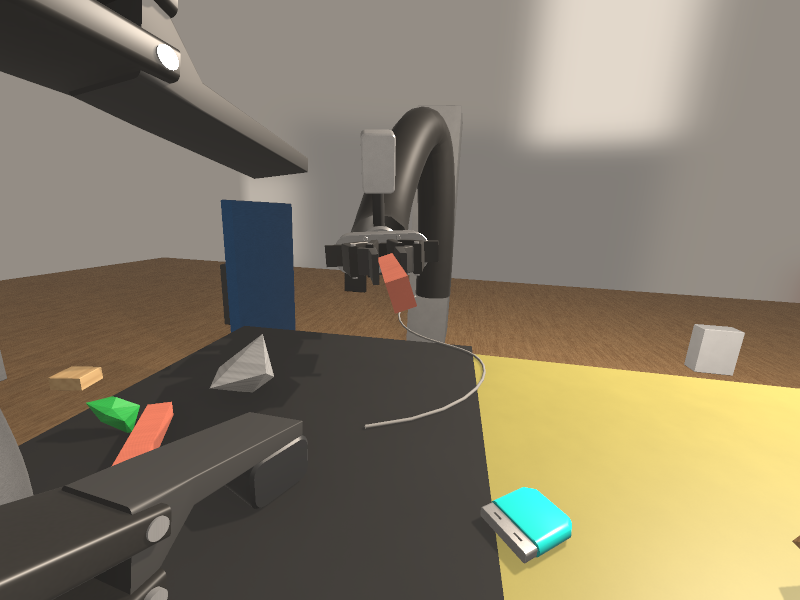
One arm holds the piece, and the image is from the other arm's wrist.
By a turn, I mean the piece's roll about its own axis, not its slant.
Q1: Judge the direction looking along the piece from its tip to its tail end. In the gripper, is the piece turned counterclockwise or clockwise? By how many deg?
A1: 15° counterclockwise
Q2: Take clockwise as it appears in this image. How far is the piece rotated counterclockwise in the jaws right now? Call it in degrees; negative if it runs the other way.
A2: 15
